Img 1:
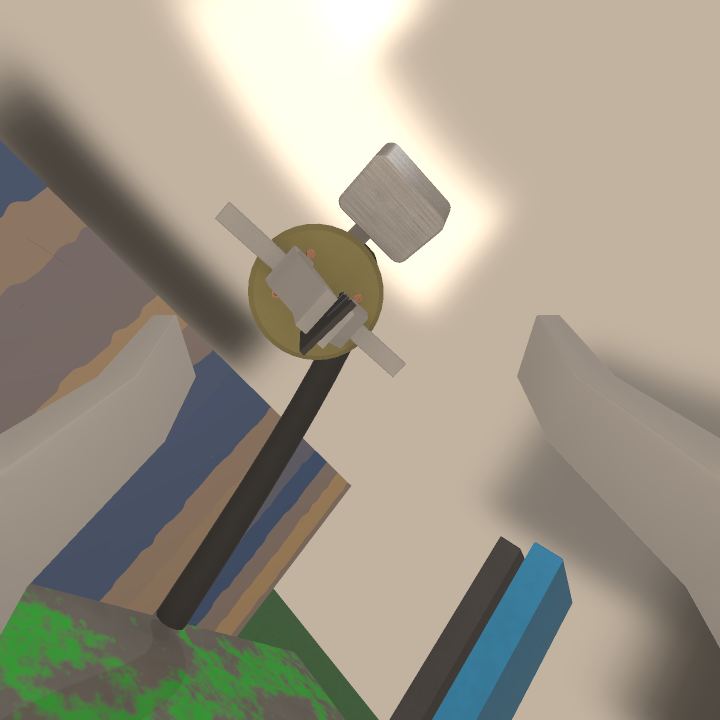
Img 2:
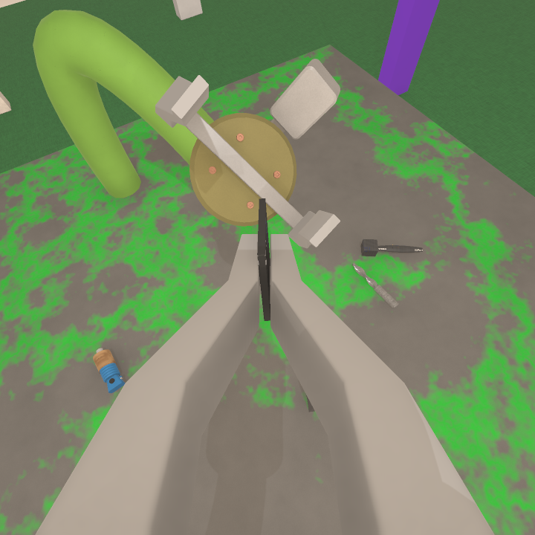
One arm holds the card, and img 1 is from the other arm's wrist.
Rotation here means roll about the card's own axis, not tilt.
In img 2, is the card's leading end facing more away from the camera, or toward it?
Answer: Away
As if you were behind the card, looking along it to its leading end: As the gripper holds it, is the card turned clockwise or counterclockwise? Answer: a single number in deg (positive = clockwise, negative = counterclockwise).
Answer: -4
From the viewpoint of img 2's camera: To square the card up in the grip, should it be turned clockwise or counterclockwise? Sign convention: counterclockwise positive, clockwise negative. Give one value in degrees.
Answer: -4
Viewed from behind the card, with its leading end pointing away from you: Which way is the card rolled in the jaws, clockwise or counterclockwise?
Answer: Counterclockwise
